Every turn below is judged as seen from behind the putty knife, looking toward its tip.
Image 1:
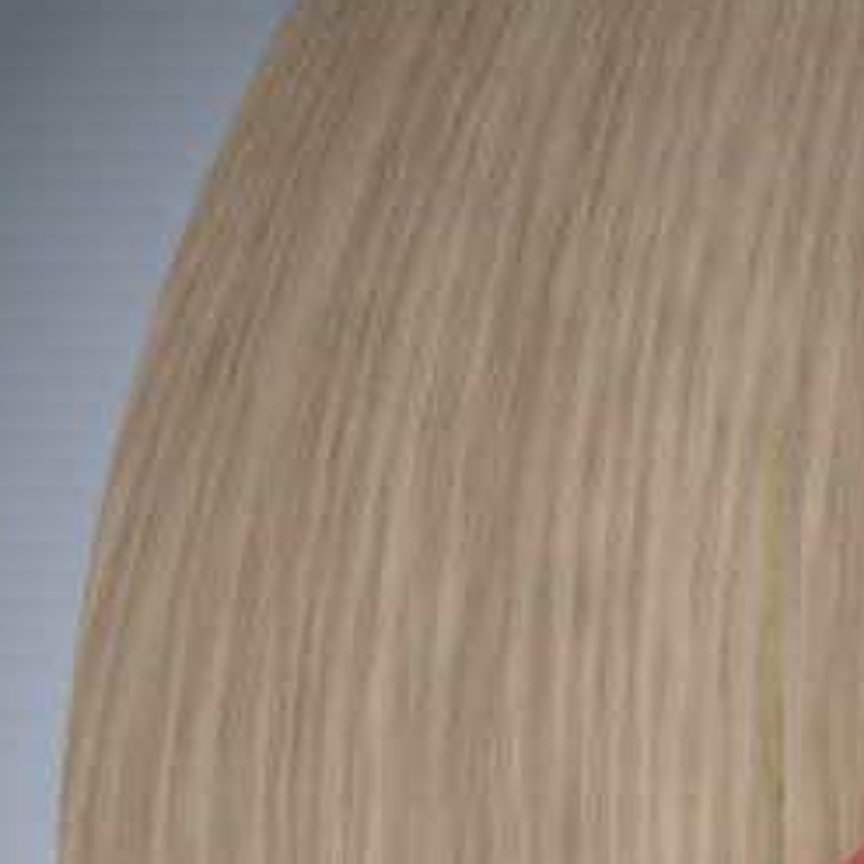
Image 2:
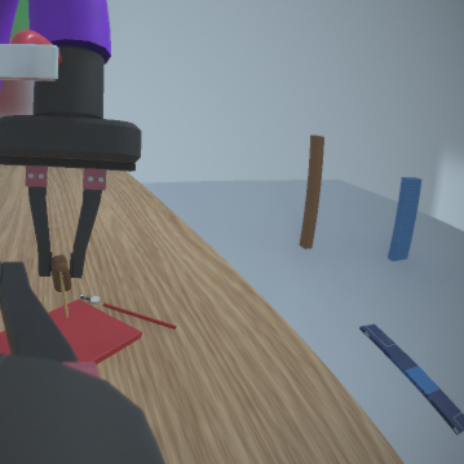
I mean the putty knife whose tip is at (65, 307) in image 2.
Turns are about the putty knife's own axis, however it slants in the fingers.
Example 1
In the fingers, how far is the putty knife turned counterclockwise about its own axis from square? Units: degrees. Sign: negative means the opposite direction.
-13.4
